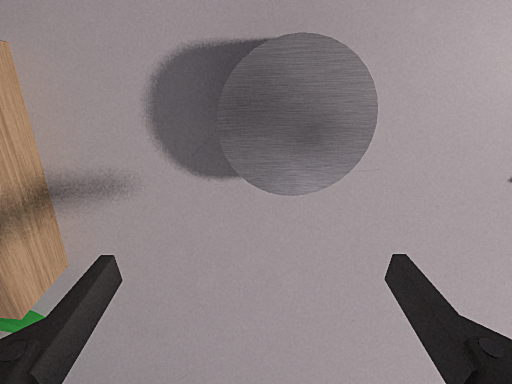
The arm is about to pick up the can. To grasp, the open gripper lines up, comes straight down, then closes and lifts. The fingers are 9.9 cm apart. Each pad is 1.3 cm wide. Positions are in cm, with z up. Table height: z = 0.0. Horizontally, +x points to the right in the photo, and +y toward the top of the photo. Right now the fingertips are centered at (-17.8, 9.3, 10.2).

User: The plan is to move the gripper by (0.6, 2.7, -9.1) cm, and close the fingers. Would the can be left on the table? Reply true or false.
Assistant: true

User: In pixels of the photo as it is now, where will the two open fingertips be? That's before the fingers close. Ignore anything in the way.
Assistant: (183, 129) and (340, 129)

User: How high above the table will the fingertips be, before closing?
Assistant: 1.1 cm

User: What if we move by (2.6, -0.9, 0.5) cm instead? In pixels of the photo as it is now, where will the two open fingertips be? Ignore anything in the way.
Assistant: (188, 295) and (458, 294)

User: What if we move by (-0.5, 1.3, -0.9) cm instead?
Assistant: (106, 226) and (370, 225)

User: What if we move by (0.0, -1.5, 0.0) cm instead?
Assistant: (128, 297) and (378, 296)

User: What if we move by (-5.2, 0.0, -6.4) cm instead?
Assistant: (79, 188) and (248, 188)
